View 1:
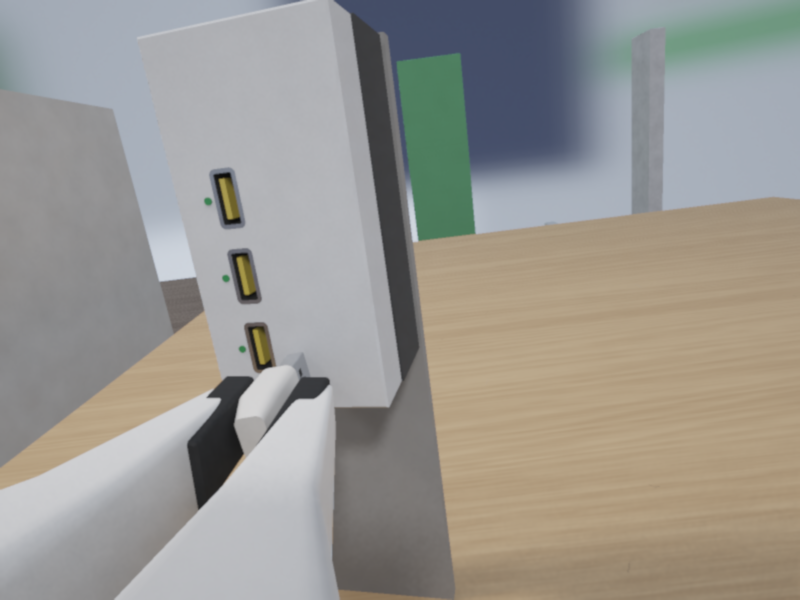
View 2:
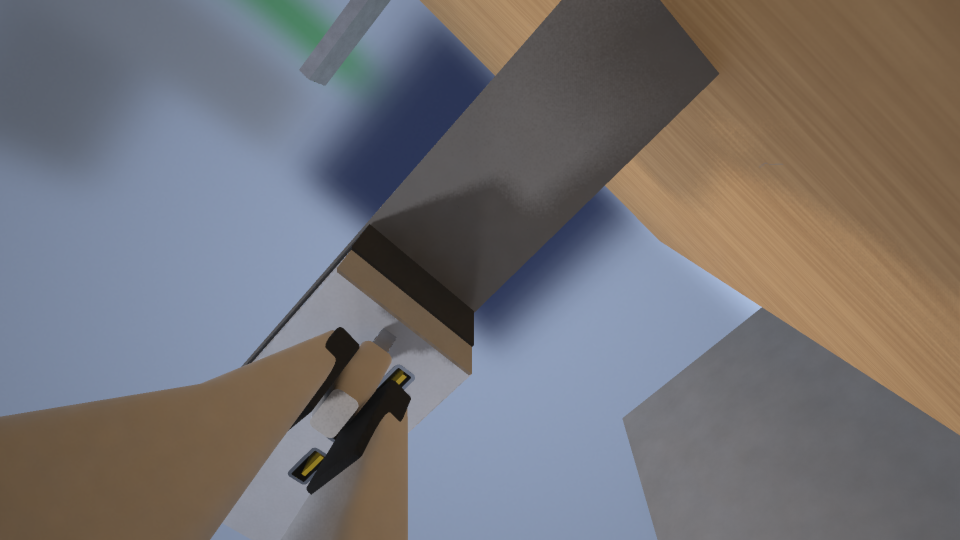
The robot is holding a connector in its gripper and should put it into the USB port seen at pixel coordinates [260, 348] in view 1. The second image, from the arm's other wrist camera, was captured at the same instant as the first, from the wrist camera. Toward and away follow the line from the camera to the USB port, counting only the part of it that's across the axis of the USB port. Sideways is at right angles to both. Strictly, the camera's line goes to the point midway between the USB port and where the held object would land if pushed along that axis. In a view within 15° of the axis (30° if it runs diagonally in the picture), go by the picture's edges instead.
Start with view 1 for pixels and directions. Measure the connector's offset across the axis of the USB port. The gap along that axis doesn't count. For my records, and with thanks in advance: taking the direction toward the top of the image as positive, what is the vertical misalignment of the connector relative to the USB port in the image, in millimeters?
-12 mm
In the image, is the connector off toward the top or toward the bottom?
Bottom
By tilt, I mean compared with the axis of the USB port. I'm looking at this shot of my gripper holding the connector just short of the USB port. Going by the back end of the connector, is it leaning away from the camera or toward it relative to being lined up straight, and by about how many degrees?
Toward the camera, 6°
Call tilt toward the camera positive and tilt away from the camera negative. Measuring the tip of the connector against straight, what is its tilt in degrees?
-6°
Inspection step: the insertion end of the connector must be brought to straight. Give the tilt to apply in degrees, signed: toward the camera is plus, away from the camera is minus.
6°
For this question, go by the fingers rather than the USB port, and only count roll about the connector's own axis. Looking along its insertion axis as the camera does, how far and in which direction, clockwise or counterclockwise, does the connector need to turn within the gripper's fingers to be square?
It needs to turn 11° clockwise in the fingers.
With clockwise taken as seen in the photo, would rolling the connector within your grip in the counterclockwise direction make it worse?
Yes
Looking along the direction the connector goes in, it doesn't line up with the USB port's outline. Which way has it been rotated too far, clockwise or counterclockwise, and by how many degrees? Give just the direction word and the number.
counterclockwise 6
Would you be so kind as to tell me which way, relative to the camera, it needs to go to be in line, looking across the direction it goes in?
Away from the camera
